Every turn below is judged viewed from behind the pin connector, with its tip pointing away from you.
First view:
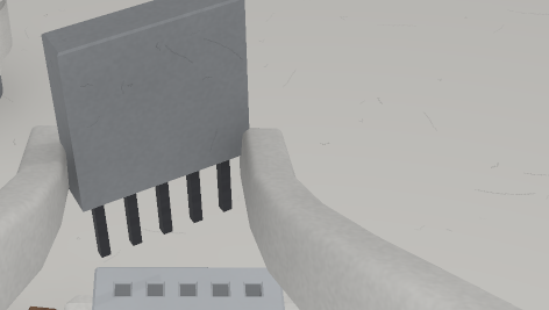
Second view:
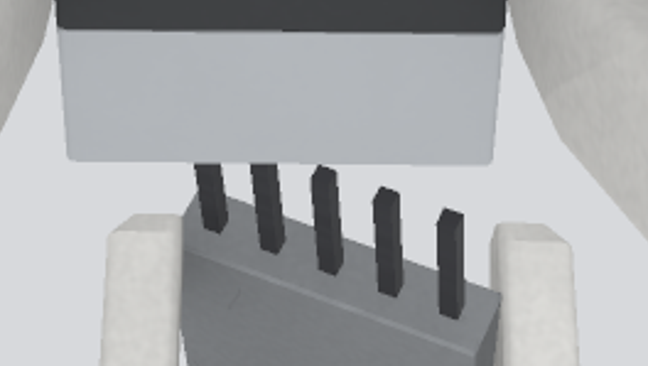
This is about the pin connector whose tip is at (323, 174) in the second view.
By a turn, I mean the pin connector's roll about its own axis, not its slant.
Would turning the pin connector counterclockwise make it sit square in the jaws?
no
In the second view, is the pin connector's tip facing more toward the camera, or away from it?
toward
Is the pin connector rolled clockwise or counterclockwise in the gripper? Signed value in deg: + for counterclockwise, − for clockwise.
25
